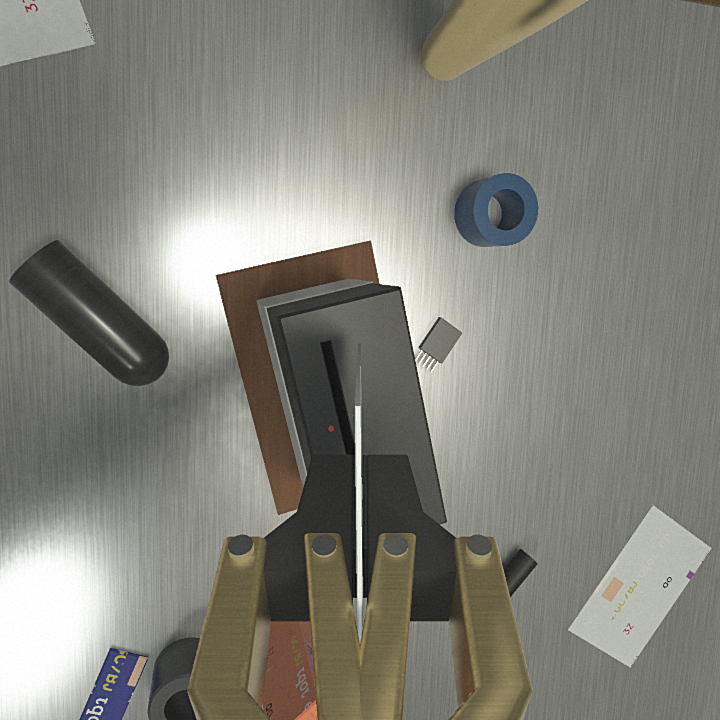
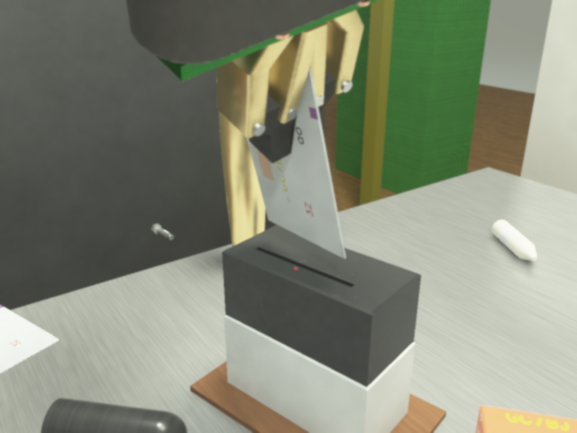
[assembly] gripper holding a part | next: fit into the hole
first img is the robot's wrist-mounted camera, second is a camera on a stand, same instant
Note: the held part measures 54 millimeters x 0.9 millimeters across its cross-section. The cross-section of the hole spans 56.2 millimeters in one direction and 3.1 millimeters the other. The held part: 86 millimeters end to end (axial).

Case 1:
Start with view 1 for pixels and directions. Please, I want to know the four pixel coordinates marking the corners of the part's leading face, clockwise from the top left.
[357, 348], [360, 347], [362, 509], [359, 509]
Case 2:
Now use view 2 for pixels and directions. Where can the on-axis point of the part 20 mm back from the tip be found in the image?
[295, 200]
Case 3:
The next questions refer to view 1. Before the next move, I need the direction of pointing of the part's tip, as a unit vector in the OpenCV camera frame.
[0.00, -0.14, 0.99]
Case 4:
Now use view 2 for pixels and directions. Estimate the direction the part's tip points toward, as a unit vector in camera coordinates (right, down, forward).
[0.20, 0.83, 0.51]
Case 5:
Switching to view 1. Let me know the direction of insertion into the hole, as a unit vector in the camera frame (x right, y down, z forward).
[-0.24, -0.16, 0.96]
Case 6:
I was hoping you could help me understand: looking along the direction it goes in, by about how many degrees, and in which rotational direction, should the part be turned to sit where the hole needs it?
12° counterclockwise
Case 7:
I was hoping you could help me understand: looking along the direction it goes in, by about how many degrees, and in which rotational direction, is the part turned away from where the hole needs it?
12° clockwise
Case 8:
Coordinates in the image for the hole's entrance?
[344, 424]
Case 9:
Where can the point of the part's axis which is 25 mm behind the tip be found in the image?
[360, 454]
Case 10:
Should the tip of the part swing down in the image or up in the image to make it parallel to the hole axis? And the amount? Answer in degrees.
1 degree up
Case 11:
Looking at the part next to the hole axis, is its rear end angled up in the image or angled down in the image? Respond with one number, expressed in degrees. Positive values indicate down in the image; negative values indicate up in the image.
-1
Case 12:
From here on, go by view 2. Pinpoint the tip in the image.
[304, 237]
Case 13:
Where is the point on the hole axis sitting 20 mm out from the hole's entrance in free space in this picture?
[302, 225]
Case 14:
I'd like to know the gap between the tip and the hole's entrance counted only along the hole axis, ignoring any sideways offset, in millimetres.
13
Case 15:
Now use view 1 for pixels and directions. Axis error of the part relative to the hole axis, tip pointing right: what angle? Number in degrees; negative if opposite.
14
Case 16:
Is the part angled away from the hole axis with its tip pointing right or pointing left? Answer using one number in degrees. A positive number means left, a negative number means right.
-14
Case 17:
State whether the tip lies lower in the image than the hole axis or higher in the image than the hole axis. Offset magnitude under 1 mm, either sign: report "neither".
Higher
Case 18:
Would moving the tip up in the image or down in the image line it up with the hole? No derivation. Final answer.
Down
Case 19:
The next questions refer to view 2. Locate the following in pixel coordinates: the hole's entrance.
[302, 265]
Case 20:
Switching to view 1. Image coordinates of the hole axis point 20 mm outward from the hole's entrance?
[359, 441]
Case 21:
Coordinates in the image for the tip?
[360, 430]
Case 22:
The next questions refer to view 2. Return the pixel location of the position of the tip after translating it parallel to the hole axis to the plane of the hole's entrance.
[303, 262]
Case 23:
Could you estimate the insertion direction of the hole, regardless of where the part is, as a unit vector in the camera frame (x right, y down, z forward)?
[0.00, 0.91, 0.40]
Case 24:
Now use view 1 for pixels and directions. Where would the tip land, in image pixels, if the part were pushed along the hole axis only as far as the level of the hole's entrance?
[350, 419]
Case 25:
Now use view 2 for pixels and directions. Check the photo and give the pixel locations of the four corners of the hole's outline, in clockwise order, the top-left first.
[255, 248], [259, 246], [355, 283], [351, 286]
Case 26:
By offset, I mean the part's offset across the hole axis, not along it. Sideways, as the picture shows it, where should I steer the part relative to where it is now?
Further left
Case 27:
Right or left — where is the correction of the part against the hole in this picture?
Left
